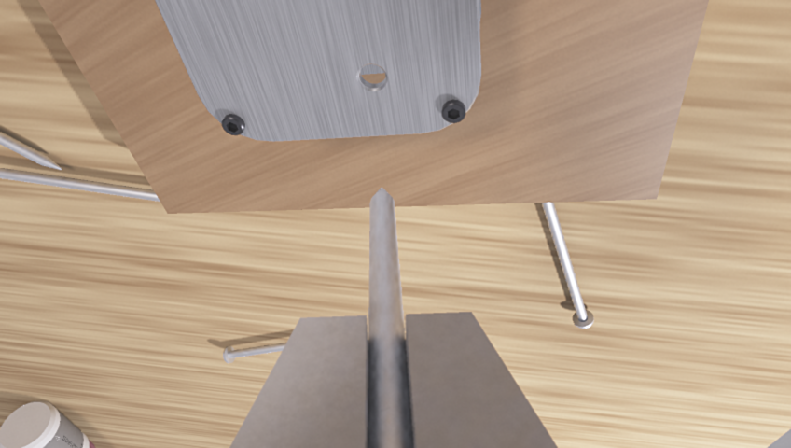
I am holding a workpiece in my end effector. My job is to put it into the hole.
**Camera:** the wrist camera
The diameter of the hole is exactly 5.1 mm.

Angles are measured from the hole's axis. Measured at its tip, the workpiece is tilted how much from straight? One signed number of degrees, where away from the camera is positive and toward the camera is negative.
+20°
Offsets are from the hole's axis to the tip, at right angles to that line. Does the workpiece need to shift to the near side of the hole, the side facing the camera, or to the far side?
near
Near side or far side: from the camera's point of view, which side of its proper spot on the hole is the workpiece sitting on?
Far side
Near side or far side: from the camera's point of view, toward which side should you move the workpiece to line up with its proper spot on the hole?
Near side
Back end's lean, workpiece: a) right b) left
a
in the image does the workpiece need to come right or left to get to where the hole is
left
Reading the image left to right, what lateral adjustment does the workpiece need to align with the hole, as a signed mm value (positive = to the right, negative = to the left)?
-6 mm
